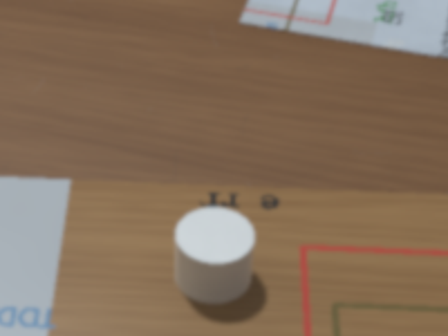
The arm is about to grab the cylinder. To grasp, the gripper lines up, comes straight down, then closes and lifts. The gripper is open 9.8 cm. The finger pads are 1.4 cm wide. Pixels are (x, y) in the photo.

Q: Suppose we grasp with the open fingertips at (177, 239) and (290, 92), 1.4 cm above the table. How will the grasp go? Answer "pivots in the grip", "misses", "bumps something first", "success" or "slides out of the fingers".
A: bumps something first
